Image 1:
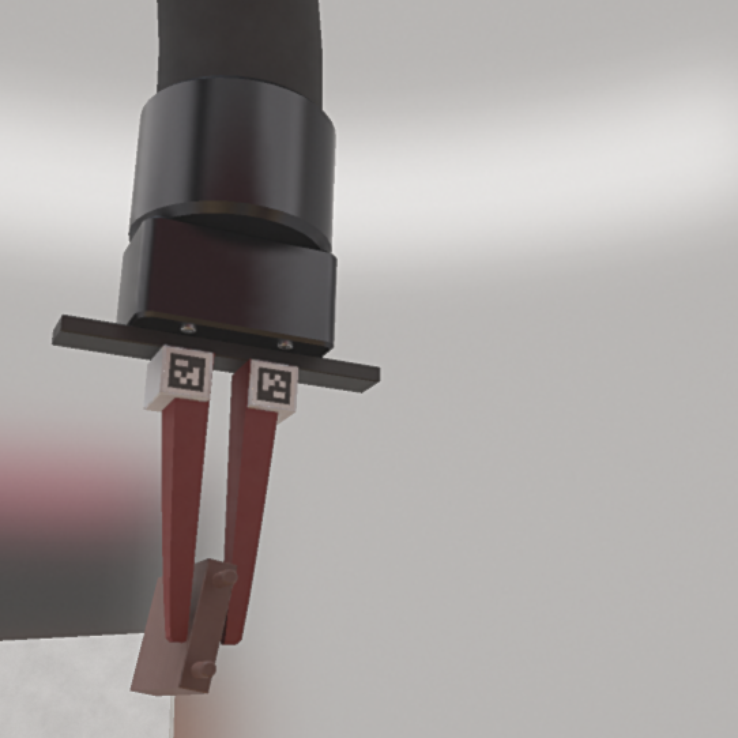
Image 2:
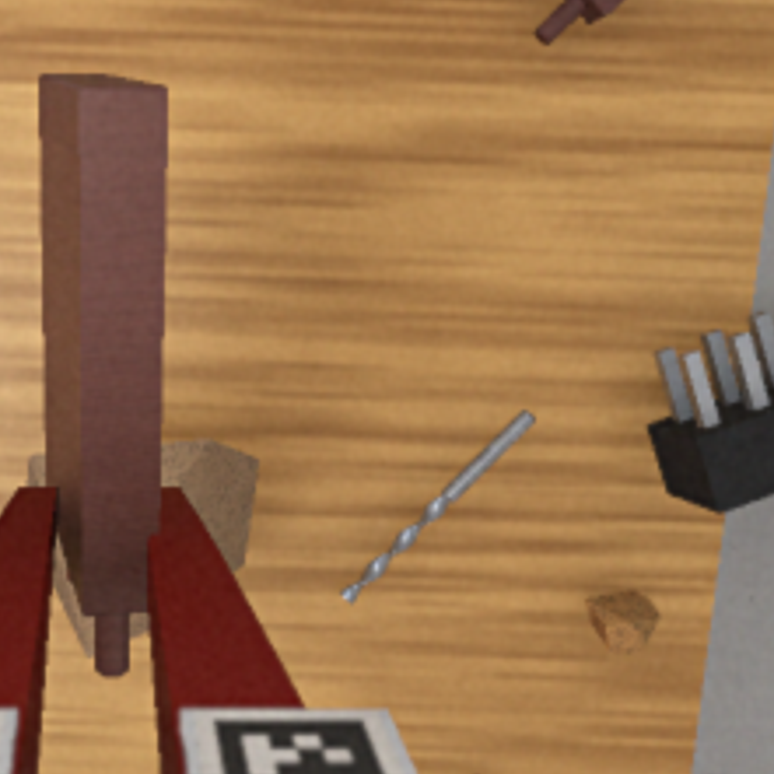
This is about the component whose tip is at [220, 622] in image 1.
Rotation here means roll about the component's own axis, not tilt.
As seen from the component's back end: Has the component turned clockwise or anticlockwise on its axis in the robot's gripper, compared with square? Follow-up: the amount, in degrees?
9° anticlockwise

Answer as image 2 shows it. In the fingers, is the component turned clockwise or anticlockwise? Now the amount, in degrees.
9° anticlockwise

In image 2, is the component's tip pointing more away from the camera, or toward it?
away

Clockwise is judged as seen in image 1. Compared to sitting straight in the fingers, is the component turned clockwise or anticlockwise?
clockwise

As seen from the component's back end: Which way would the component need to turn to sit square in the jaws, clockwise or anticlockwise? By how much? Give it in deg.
9° clockwise
